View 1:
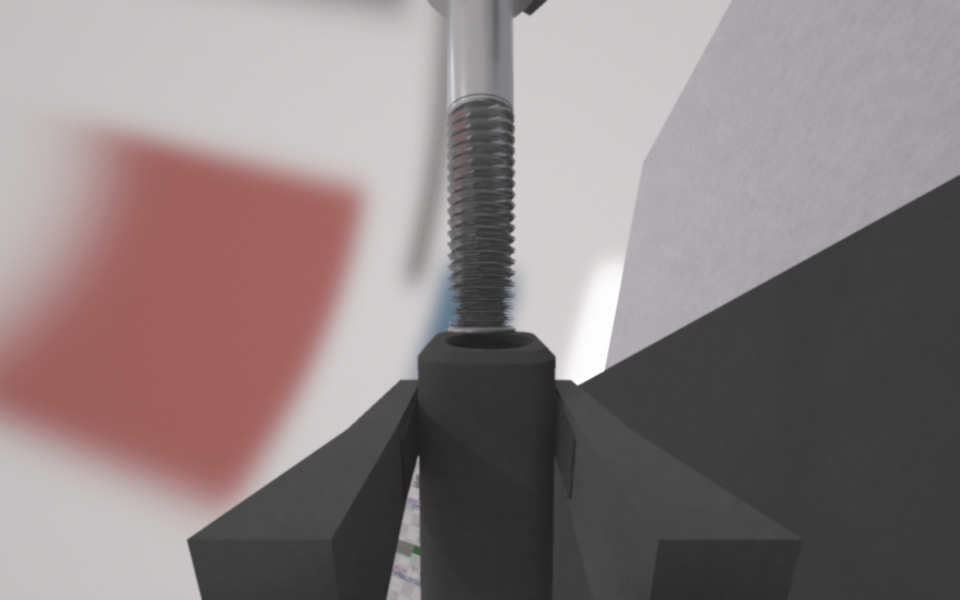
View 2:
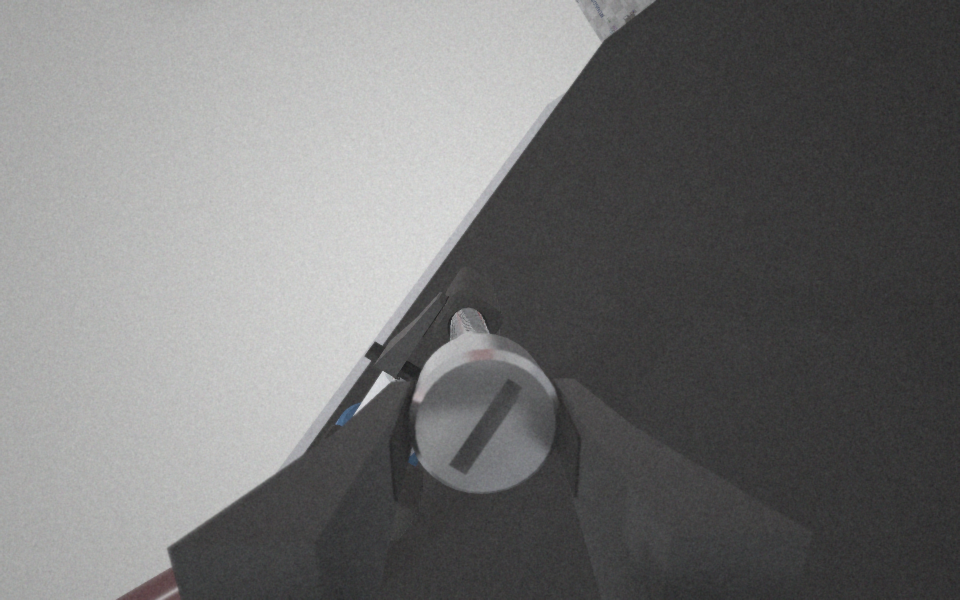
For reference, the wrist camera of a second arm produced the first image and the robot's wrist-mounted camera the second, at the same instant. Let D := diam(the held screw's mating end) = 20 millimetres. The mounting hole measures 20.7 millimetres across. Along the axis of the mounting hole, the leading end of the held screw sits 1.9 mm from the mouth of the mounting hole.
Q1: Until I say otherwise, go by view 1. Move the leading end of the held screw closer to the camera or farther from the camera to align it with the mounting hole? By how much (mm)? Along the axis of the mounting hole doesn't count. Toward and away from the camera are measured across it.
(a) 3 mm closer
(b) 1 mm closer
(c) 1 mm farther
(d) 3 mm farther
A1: a
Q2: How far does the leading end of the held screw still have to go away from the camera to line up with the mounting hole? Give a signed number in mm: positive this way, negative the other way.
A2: -3
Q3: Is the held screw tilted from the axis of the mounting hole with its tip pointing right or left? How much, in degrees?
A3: 0 degrees
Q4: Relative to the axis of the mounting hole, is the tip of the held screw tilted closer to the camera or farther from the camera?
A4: closer
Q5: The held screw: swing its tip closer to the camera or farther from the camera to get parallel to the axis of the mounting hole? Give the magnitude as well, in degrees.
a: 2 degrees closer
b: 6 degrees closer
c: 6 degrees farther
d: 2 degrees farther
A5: c
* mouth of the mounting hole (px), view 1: (488, 340)
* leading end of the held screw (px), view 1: (482, 332)
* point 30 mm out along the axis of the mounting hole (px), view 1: (489, 230)
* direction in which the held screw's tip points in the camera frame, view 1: [0.01, 1.00, -0.04]
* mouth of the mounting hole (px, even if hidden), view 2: (467, 327)
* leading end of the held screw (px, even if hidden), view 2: (467, 323)
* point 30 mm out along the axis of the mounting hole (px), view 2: (466, 345)
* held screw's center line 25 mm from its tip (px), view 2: (469, 333)
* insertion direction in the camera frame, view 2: [-0.02, -0.23, 0.97]
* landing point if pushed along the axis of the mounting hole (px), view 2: (467, 322)
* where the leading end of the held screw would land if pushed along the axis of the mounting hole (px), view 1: (482, 338)
